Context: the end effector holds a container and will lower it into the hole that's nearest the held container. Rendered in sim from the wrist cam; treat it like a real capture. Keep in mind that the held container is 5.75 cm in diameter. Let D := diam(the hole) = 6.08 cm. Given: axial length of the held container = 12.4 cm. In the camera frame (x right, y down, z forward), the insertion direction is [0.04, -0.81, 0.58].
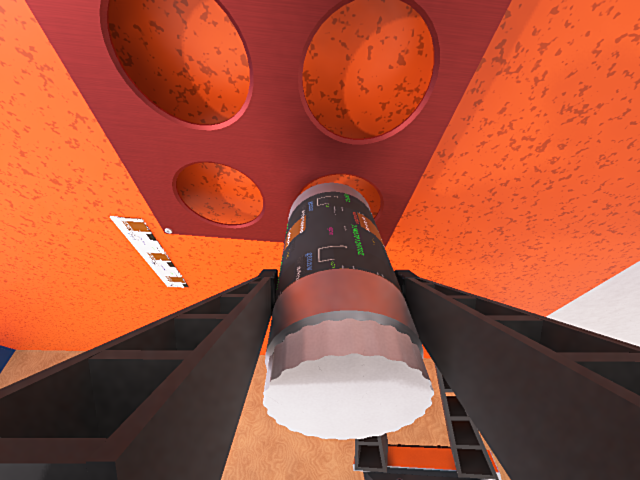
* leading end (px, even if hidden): (329, 220)
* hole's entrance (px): (338, 209)
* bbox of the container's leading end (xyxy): [292, 184, 367, 251]
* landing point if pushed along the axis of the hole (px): (329, 208)
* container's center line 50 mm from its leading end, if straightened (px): (329, 283)
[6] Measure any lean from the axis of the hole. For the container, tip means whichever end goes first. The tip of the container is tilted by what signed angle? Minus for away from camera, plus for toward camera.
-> -20°
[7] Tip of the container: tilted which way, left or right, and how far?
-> 3° to the left
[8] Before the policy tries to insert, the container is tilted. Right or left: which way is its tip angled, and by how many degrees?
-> Left, 3 degrees
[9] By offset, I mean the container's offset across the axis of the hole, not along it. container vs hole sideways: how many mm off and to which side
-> 6.5 mm, left
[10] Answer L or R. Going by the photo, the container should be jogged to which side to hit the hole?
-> R
